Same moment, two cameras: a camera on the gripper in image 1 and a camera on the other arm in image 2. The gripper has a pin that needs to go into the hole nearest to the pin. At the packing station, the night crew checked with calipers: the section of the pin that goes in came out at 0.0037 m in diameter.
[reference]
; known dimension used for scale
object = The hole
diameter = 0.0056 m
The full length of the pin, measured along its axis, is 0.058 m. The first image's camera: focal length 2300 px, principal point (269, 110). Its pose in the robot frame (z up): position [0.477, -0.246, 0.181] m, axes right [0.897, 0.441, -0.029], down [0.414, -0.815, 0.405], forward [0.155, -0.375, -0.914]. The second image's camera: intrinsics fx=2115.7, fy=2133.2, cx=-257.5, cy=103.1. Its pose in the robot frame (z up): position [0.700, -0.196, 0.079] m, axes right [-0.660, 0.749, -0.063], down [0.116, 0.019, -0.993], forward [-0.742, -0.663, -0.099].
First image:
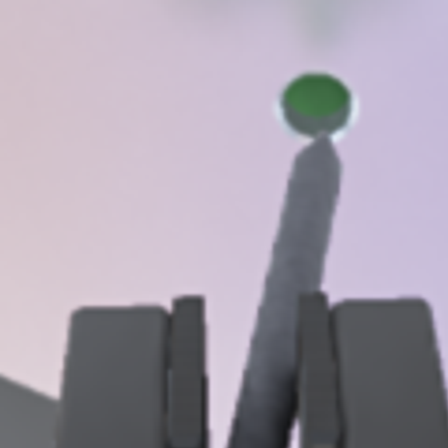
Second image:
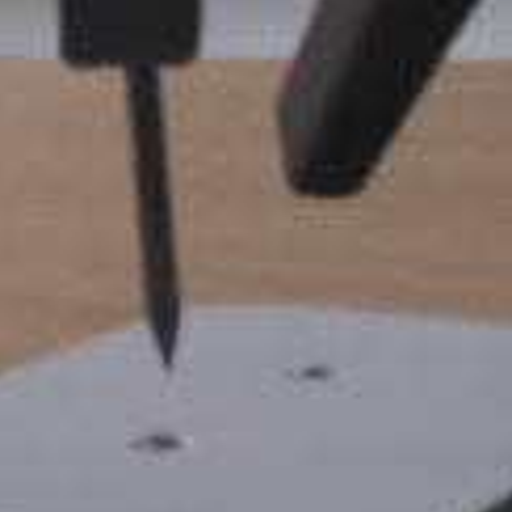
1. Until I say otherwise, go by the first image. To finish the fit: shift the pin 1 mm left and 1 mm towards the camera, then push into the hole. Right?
No. That move goes the wrong way. Swing the pin's back end 5.1 degrees right and 3.0 degrees towards the camera, pivoting on its tip. Move the pin 1 mm left and 1 mm away from the camera. Then slide it straight in.
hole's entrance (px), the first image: (316, 107)
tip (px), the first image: (324, 133)
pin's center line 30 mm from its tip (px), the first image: (278, 353)
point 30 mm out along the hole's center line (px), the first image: (311, 292)
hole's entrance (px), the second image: (159, 442)
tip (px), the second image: (168, 371)
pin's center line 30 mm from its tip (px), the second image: (143, 85)
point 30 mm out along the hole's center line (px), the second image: (146, 160)
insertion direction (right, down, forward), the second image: [0.06, 0.99, 0.10]
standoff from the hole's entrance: 8 mm
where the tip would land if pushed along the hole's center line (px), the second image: (171, 444)
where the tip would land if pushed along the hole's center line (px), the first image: (325, 91)

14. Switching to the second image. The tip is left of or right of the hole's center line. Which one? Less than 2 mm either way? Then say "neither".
neither
